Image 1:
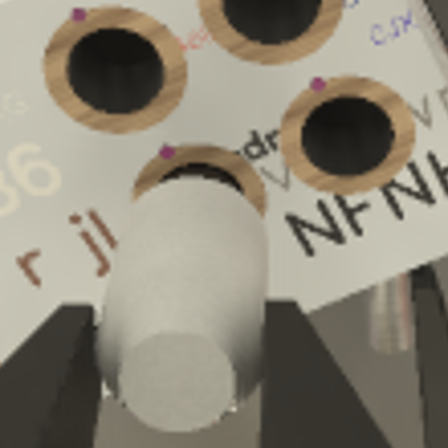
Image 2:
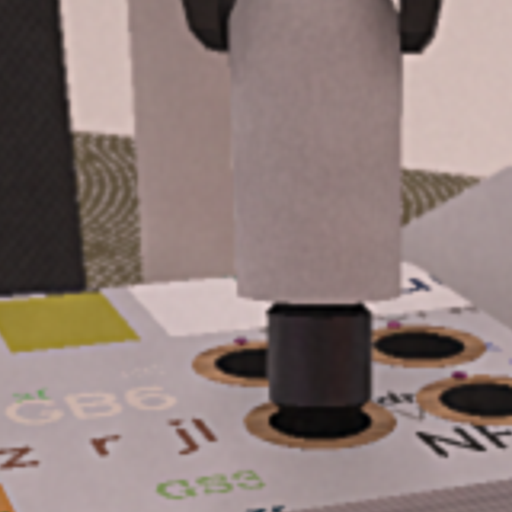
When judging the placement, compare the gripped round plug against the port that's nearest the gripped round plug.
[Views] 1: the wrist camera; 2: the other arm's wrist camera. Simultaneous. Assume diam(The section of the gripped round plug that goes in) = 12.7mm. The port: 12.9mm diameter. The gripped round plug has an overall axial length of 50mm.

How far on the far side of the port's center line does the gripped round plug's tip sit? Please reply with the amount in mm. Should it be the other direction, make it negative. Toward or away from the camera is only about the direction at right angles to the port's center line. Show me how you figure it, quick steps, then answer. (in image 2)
Image 2: tip at (320, 413), port at (320, 421)
Image 1: tip at (199, 205), port at (199, 201)
Let g be the gap along the axis, d the offset away from image 2's camera, and s the offset to the right in image 2
s ≈ 0.0 mm
In image 2 it looks 0.9 mm out along the axis: 0.94 g + 0.35 d = 0.9
In image 1 it looks 0.5 mm out along the axis: 0.54 g - 0.82 d - 0.16 s = 0.5
Solving: g = 1.0 mm, d = 0.0 mm
Answer: 0.0

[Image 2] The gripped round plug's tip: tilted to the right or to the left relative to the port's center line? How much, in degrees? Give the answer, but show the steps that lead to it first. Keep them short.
Tip at (320, 413)
30 mm back along its center line: (317, 150)
If it were straight, that would be at (317, 156)
The difference has a component of 0.0 px to the left
At about 8.8 px/mm, that's 0.0 / 8.8 = 0.0 mm
Its tail end leans asin(0.0 / 30) = 0° that way
Answer: 0°

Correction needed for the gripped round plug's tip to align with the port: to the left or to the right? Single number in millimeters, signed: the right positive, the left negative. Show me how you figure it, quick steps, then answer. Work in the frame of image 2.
Tip at (320, 413), port at (320, 421)
Gap along the axis ≈ 1.0 mm
Pushed straight in, it lands at (320, 421)
Its miss has a component of 0.1 px to the right
Scale that way ≈ 8.12 px/mm
Offset = 0.1 / 8.12 = 0.0 mm
Answer: 0.0

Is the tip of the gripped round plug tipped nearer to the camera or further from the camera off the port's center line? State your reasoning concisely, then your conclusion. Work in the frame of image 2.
If it were straight, the gripped round plug would be seen about 70° from end-on
It's seen about 80° from end-on
Its tail end leans 80 - 70 = 10° further from the camera, so its tip points nearer to the camera
Answer: nearer
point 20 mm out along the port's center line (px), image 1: (196, 285)
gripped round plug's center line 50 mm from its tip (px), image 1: (177, 380)
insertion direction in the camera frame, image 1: [-0.07, -0.59, 0.81]
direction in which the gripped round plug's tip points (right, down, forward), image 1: [-0.05, -0.43, 0.90]
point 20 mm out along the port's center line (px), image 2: (318, 256)
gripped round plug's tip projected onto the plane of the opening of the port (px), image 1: (199, 201)
